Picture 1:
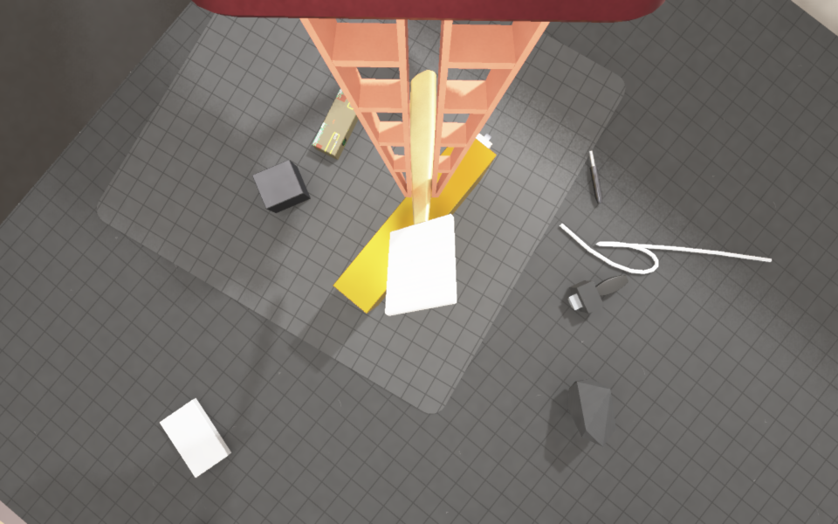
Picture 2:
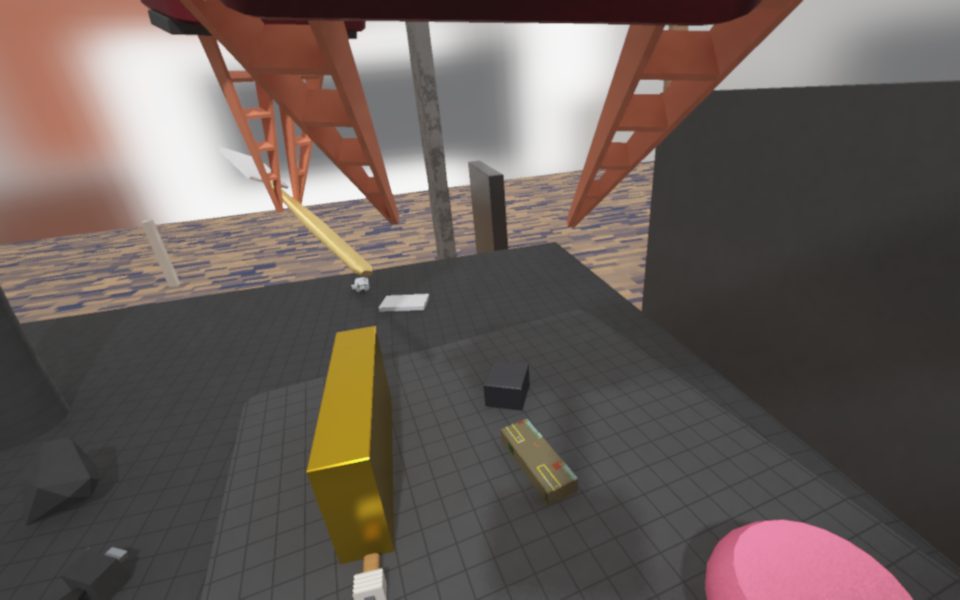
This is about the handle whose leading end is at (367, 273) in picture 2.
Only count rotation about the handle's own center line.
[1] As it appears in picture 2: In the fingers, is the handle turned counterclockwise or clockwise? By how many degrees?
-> Clockwise, 29°
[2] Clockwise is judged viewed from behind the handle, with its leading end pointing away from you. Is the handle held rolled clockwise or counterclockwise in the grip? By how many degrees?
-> Counterclockwise, 29°
